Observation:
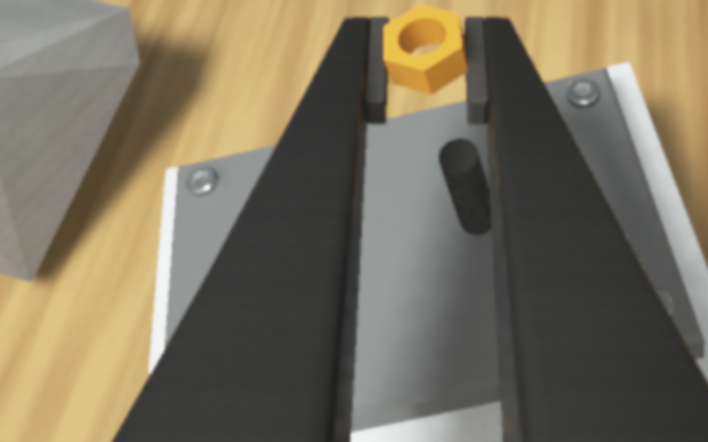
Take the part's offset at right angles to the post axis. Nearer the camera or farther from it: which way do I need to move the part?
Nearer the camera.
